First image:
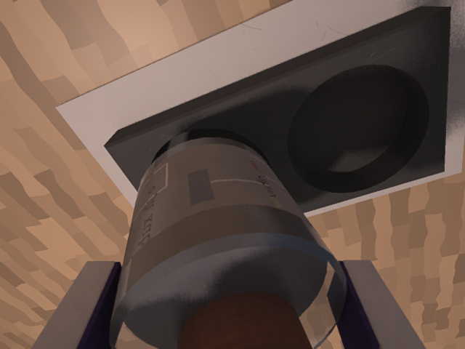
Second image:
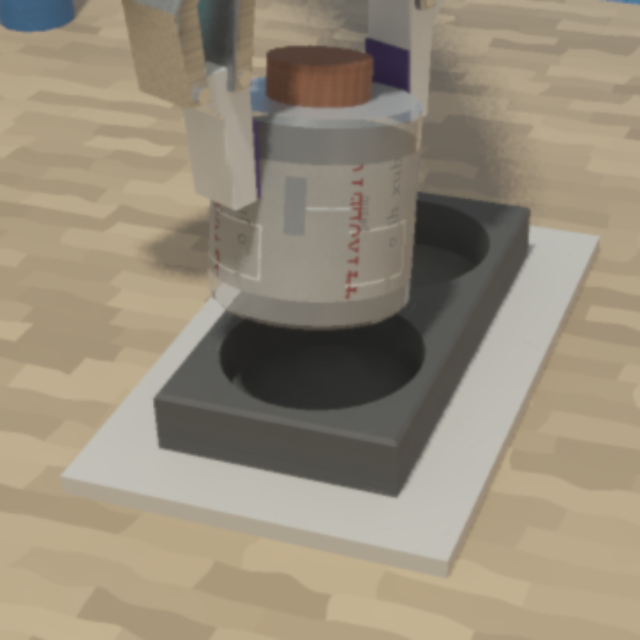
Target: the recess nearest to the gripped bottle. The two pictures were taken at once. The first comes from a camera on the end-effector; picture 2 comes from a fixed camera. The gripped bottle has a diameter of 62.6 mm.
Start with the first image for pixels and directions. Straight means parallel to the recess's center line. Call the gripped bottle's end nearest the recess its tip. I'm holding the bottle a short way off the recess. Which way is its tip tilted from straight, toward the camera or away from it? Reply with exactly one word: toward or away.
away
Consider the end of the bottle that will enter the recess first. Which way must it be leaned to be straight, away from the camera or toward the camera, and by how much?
Toward the camera, 6°
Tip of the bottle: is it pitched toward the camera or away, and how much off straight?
Away, 6°
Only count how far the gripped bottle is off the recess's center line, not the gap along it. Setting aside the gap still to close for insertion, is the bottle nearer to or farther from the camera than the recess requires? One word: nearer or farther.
nearer
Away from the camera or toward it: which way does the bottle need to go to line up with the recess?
away
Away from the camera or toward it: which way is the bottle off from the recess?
toward
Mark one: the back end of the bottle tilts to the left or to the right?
right
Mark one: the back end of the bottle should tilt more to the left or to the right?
left
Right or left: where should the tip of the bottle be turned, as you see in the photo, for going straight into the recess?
right
